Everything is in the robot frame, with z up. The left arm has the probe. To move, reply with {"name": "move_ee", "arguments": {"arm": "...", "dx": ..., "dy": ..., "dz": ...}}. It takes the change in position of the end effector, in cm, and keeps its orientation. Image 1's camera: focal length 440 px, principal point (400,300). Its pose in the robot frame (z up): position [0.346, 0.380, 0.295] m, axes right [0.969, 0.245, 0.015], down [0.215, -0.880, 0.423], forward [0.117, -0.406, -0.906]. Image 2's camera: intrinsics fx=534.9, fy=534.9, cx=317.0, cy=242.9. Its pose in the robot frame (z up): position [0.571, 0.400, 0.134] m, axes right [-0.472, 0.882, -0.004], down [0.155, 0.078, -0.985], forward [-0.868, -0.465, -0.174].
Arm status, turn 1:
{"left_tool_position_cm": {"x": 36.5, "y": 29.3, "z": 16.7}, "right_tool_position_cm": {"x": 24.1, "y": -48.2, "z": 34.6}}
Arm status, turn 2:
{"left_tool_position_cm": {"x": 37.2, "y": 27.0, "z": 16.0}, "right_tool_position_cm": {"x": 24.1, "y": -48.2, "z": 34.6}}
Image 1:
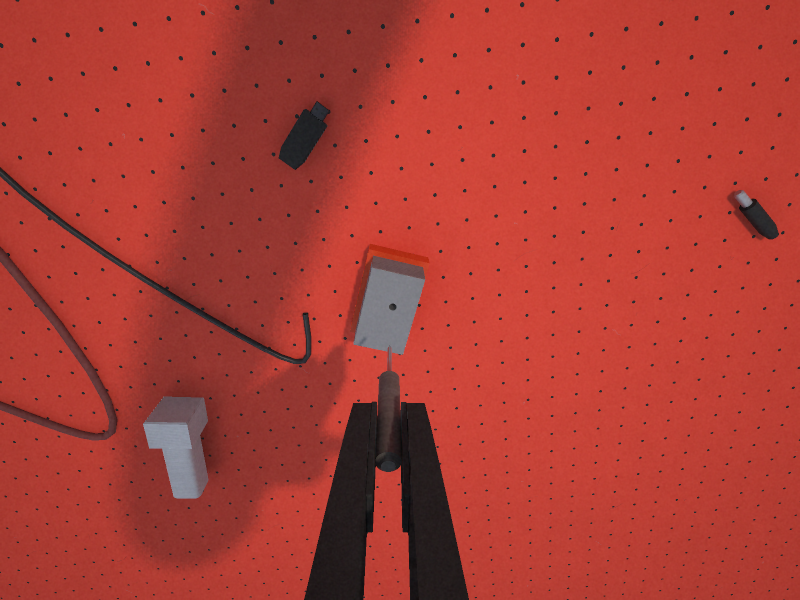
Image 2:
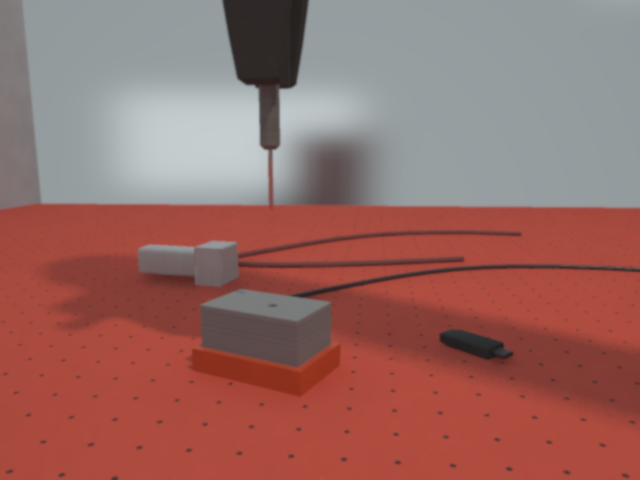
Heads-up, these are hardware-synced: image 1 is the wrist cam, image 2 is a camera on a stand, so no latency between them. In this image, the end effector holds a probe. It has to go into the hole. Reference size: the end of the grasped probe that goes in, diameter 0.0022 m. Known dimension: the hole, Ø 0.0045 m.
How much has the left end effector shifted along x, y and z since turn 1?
{"x": 0.7, "y": -2.3, "z": -0.7}
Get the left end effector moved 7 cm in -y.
{"name": "move_ee", "arguments": {"arm": "left", "dx": 0.0, "dy": -7.0, "dz": 0.0}}
